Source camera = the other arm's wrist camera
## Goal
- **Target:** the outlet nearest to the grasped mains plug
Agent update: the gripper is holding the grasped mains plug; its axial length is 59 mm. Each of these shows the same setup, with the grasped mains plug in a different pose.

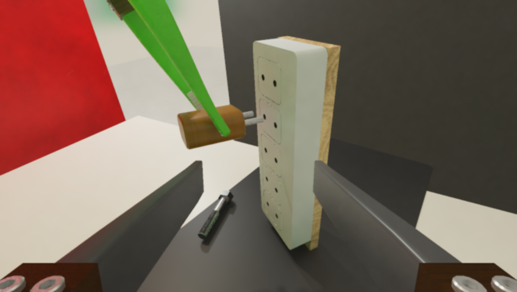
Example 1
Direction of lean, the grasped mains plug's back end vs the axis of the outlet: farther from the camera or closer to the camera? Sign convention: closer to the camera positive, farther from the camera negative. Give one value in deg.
0

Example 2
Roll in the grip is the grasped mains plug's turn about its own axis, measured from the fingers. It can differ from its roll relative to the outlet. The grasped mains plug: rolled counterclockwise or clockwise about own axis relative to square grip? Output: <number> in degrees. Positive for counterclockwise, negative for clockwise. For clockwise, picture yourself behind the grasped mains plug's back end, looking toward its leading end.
-9

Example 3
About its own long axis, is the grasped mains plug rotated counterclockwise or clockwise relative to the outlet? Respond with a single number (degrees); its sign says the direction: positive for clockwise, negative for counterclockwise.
-7

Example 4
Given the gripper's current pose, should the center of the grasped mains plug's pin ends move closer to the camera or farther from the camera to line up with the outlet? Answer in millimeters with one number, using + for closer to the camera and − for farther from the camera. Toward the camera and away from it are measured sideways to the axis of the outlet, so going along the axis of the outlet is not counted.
-2.3
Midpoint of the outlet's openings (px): [269, 120]
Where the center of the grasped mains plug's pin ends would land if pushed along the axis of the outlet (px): [269, 113]

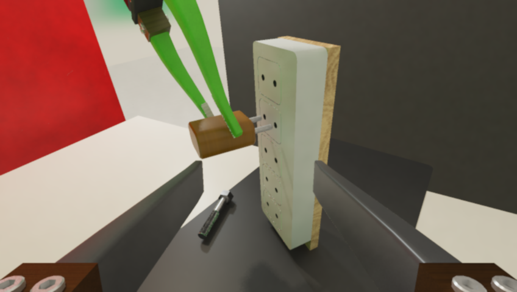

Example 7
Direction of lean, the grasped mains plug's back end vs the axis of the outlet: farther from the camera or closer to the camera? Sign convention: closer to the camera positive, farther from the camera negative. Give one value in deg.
0

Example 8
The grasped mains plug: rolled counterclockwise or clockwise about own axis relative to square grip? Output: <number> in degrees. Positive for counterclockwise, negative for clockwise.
-29

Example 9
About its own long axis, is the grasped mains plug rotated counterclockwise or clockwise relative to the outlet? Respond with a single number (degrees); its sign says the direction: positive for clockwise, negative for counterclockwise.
0

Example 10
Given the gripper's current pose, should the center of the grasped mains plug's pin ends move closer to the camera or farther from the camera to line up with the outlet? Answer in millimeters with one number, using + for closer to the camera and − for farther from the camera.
+0.1
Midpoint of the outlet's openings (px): [269, 120]
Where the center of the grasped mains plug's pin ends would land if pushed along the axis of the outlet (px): [269, 121]

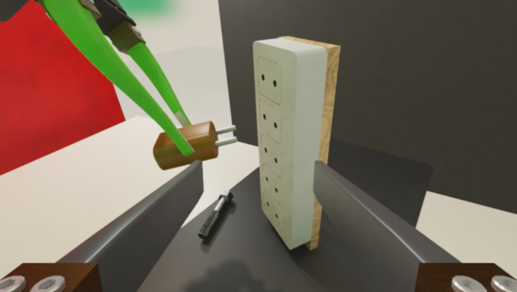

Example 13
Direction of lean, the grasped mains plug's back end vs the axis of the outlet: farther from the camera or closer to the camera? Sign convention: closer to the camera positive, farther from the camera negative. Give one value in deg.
-21

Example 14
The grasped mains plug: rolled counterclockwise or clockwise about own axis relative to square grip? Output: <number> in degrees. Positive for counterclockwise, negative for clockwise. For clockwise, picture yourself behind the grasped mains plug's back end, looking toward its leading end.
-22

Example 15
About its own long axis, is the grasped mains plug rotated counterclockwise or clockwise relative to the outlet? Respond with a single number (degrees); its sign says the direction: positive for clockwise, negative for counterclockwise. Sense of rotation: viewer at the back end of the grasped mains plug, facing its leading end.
-1

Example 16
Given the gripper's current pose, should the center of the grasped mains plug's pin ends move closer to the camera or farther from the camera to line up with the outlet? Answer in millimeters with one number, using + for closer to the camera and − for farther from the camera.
-2.9
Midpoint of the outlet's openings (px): [269, 120]
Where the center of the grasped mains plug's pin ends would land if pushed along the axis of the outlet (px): [272, 124]

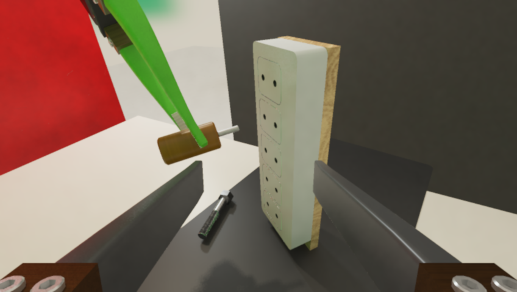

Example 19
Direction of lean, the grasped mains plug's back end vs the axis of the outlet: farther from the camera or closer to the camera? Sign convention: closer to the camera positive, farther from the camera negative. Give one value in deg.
-9

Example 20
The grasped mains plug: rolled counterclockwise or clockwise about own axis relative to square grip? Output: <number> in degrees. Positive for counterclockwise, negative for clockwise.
0

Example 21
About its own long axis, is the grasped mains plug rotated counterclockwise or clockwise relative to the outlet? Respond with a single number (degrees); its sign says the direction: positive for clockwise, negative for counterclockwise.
-28

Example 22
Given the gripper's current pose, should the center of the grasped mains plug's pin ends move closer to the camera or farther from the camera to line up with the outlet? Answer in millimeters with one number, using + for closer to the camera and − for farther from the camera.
+7.8
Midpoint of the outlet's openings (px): [269, 120]
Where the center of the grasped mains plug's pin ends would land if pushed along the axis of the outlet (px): [265, 121]

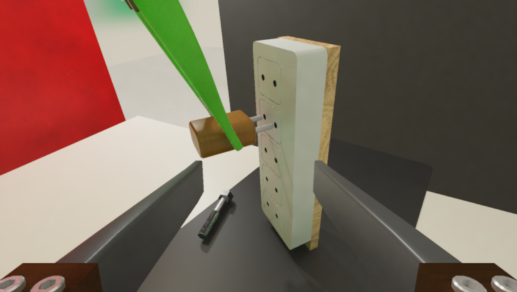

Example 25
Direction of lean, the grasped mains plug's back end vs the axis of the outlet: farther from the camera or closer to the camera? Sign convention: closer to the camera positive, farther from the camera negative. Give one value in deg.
0

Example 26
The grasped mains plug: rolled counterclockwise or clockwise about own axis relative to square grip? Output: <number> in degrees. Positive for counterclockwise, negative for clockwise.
0

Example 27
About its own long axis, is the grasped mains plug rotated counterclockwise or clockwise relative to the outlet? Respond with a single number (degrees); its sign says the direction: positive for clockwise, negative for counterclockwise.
0

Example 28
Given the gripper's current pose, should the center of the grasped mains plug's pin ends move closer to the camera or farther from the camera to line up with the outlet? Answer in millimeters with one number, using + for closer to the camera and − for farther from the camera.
0.0
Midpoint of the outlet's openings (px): [269, 120]
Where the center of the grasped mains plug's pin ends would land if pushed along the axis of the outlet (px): [269, 120]
